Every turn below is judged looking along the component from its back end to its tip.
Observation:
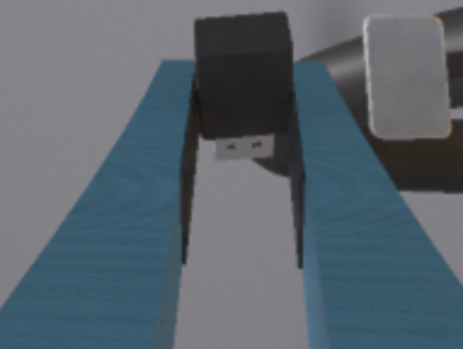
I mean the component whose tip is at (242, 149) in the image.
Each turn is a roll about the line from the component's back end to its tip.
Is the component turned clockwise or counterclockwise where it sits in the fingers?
Counterclockwise
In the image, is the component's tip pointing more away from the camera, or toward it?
Away
